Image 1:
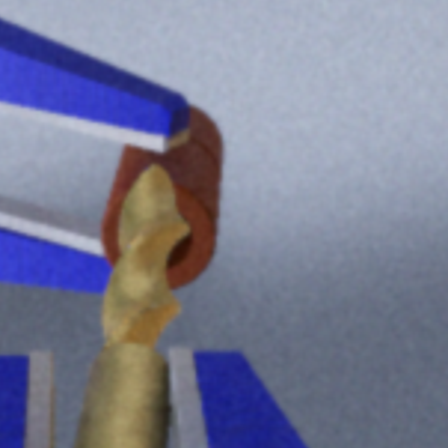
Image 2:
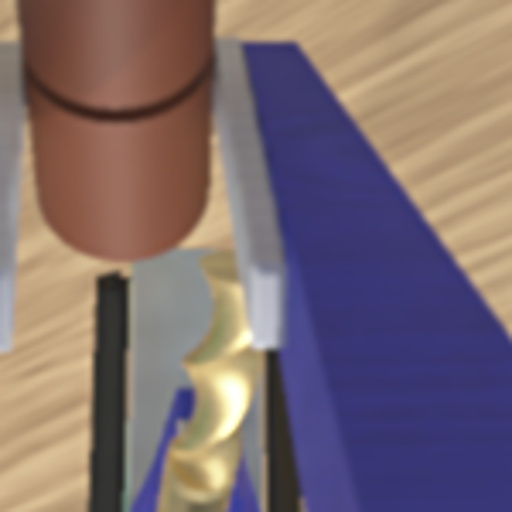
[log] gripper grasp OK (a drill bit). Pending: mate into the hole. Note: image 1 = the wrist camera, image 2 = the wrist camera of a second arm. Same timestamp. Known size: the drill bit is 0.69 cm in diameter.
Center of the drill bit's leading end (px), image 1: (159, 196)
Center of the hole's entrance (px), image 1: (158, 238)
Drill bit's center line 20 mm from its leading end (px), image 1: (146, 282)
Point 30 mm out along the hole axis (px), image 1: (138, 348)
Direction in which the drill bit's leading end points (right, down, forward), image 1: [0.07, -0.44, 0.89]
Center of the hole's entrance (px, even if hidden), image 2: (123, 189)
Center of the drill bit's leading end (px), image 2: (240, 268)
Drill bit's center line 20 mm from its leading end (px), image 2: (217, 382)
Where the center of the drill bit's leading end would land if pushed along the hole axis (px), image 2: (246, 179)
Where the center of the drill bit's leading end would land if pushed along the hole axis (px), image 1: (166, 158)
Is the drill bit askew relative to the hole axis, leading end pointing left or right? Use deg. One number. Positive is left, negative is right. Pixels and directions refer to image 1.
1
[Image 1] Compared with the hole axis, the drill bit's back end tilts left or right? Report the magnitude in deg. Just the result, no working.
1 degree right
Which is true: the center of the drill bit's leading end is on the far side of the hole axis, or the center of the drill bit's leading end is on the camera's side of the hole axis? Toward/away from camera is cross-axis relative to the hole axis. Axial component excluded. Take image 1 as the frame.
Camera's side
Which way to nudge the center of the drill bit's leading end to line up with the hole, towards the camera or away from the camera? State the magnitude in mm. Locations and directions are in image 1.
9 mm away
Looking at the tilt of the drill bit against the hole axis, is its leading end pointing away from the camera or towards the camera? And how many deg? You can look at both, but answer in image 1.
4 degrees towards
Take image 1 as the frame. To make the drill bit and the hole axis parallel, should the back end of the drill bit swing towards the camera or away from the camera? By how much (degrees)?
4 degrees towards
